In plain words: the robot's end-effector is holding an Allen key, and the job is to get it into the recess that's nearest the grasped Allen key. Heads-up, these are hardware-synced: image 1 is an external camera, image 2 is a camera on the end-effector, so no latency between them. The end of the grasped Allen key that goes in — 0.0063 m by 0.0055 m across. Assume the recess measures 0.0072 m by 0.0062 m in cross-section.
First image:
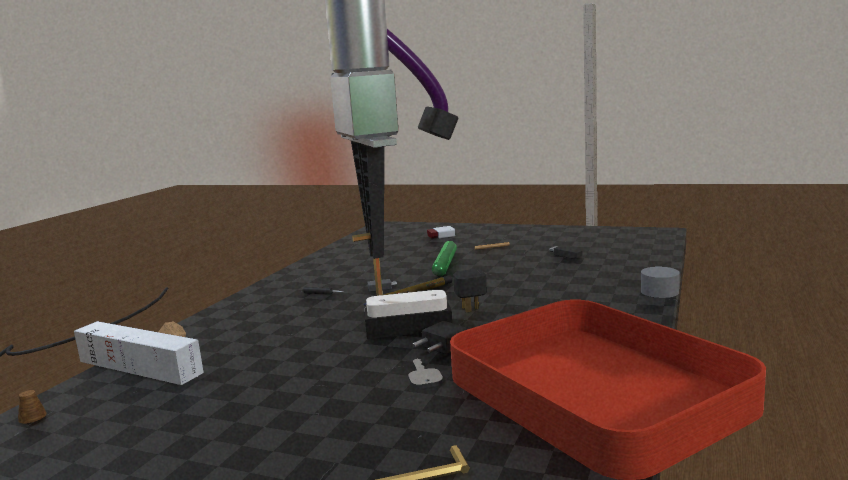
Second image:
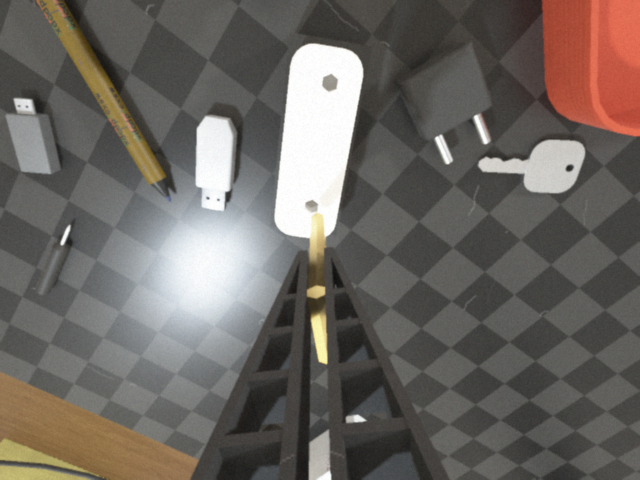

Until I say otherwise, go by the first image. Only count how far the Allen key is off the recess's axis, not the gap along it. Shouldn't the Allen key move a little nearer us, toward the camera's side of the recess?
No

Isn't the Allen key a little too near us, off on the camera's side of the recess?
Yes

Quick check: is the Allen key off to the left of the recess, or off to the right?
It's off to the left.

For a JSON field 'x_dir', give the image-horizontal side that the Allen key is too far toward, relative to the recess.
left

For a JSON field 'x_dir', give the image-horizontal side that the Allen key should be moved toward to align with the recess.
right

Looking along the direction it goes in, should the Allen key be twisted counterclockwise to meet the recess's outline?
No.
